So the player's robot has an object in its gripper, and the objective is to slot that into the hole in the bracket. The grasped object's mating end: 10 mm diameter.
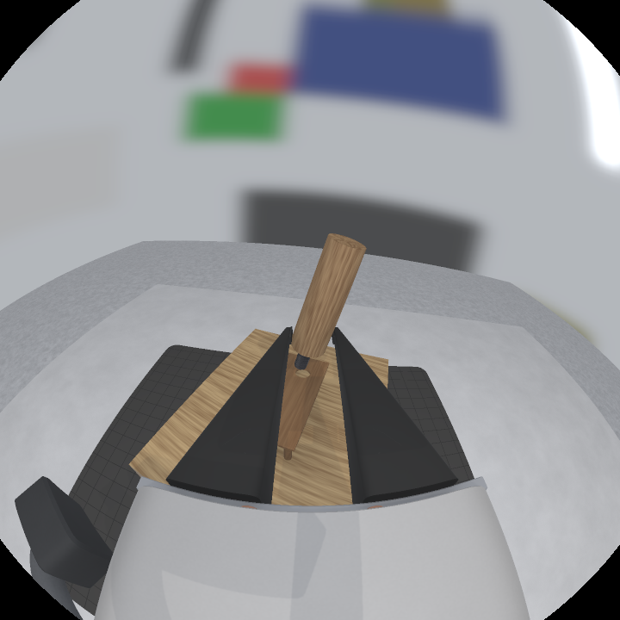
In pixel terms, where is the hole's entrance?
[302, 372]
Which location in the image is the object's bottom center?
[300, 365]
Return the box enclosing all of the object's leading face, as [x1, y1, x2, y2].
[294, 361, 306, 370]
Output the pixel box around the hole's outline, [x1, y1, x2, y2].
[295, 367, 310, 377]
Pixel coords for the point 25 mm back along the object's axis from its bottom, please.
[309, 342]
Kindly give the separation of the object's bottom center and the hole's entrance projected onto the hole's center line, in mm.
1.2
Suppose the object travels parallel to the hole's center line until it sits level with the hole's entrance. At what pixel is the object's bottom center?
[300, 366]
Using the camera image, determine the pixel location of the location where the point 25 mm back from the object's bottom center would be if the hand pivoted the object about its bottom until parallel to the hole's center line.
[302, 338]
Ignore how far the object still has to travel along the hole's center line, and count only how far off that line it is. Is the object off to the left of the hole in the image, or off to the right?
It's off to the left.
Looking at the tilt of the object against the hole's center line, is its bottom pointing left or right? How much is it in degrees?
12 degrees left
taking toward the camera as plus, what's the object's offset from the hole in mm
-6.9 mm
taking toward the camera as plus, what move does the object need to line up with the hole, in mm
+6.9 mm
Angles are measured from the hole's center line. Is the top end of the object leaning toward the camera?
Yes
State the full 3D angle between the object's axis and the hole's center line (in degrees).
13
